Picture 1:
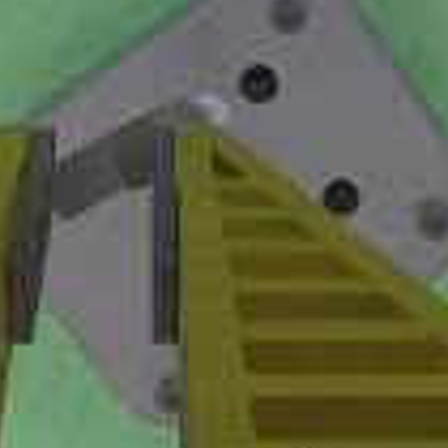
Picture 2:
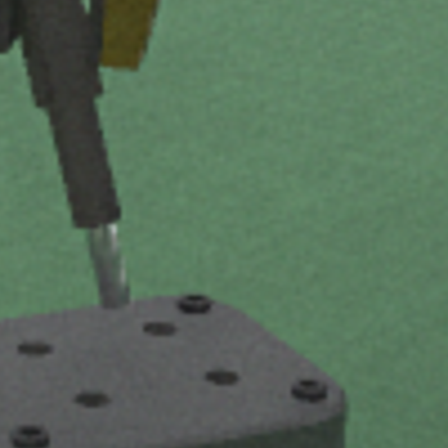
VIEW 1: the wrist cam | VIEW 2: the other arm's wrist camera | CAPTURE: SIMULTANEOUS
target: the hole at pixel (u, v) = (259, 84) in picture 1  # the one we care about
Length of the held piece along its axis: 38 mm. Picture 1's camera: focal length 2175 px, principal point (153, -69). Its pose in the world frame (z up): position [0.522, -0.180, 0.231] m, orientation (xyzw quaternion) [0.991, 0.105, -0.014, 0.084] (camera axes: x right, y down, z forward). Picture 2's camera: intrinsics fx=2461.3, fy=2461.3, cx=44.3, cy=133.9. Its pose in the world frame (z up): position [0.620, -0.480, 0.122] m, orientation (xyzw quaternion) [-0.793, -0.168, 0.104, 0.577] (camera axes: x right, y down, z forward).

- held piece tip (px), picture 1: (211, 111)
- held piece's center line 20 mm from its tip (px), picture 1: (149, 144)
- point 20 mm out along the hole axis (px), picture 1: (259, 134)
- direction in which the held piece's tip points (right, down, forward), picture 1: [0.32, -0.07, 0.95]
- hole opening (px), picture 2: (160, 329)
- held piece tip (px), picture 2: (117, 304)
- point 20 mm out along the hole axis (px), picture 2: (168, 165)
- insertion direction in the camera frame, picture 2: [-0.03, 0.95, 0.31]
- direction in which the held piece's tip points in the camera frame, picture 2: [0.22, 0.96, 0.18]
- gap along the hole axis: 0.003 m
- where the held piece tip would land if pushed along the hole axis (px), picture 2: (116, 331)
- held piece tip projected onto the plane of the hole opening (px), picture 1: (212, 103)

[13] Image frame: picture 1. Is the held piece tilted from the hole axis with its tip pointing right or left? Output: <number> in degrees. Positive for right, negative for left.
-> +16

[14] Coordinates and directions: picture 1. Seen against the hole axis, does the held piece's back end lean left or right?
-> left

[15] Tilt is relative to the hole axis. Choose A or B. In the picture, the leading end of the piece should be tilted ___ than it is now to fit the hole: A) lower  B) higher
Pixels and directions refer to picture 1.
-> B

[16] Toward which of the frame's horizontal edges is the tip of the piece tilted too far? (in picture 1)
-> Toward the bottom edge

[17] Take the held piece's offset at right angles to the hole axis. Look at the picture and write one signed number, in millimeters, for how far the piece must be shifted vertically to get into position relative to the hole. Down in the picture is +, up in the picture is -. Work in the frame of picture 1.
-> -2 mm

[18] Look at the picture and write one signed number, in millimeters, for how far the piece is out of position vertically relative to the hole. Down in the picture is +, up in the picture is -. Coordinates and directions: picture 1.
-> +2 mm

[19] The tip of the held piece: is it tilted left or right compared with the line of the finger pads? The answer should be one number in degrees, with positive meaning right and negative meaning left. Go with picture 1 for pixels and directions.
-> +18

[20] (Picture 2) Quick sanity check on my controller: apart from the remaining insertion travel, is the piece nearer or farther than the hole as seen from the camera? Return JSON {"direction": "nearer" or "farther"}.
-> {"direction": "nearer"}

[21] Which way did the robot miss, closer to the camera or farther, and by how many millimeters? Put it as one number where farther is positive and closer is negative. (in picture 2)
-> -1 mm
